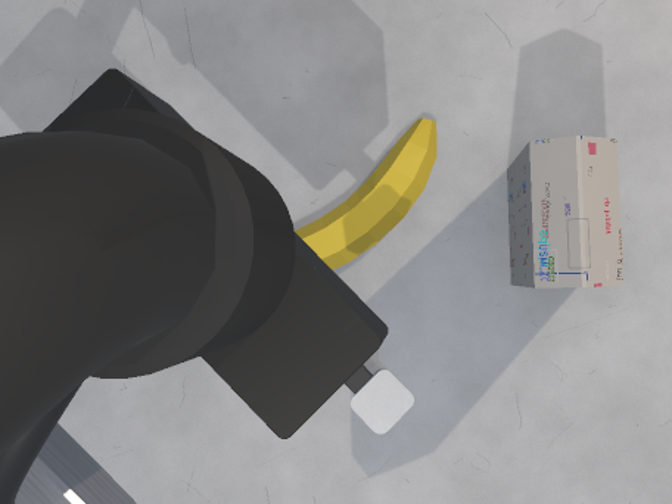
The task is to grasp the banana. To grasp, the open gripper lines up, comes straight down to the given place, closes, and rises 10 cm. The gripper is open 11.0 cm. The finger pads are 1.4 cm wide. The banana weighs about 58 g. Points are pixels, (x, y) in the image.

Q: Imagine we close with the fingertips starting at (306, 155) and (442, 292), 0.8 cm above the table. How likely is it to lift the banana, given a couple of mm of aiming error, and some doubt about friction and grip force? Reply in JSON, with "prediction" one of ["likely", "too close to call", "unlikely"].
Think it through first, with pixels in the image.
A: Way in: clear.
The fingers overlap it by 1.8 cm from their tips.
Width at the pads: 2.9 cm
Once gripped, the pads press on it head-on.
Weight: about 58 g
Center of mass: (355, 215), 0.5 cm horizontally from the middle of where it's gripped
The pads can hold that.
Answer: {"prediction": "likely"}
